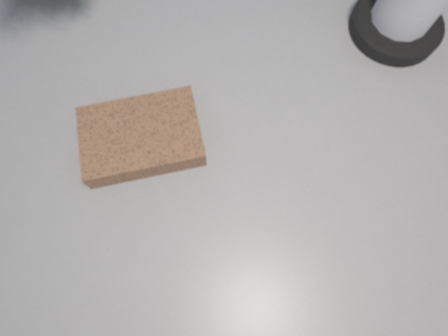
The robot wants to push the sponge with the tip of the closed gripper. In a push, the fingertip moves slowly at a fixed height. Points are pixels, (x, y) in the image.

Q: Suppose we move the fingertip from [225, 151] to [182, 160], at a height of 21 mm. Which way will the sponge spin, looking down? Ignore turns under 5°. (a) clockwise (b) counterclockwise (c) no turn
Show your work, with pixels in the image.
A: In the image, it goes mostly left.
The center of mass is at [141, 136].
The push's line passes below the center of mass.
Pushing left, below the center of mass, turns it clockwise.
Answer: a
